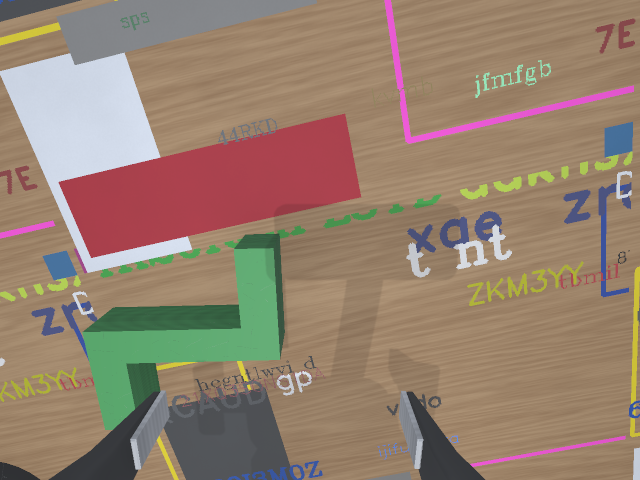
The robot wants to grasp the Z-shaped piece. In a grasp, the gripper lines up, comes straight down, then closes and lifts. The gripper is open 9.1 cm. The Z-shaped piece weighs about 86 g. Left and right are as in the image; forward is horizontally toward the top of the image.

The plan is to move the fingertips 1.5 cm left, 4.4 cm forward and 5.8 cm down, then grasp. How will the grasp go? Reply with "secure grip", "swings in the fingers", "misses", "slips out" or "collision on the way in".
secure grip
